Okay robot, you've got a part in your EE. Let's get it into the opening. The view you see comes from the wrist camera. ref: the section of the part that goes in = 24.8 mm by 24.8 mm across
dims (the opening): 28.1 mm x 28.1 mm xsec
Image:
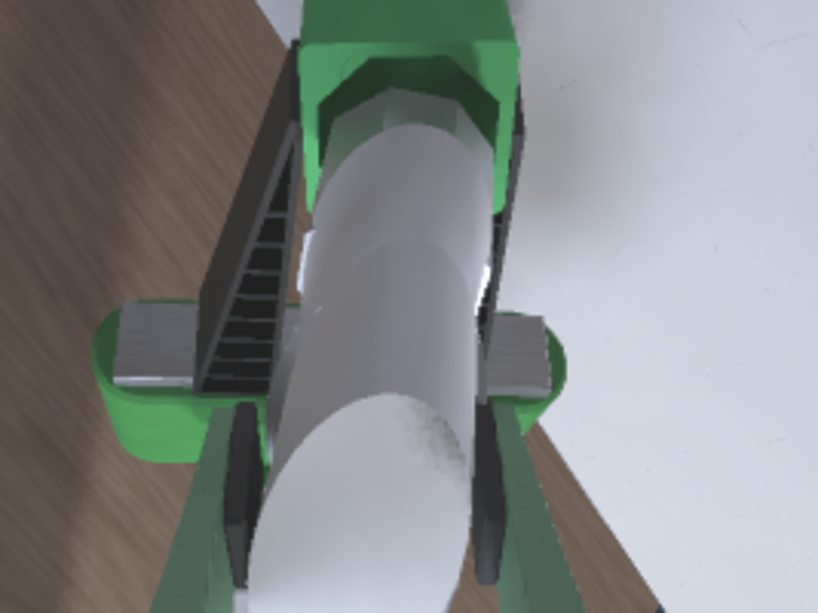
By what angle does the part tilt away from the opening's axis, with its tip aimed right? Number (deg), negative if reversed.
7

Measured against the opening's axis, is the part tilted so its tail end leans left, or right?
left

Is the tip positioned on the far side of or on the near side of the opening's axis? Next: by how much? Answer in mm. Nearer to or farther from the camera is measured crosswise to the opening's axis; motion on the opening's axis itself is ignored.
2.3 mm to the far side

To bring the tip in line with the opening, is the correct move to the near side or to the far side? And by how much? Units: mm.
2.3 mm to the near side
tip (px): (408, 156)
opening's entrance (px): (407, 135)
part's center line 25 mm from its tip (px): (393, 263)
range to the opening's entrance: 15.4 cm
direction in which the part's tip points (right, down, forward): [0.12, -0.65, 0.75]
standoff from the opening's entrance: 2.4 mm
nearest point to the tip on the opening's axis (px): (408, 144)
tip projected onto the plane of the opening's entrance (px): (407, 147)
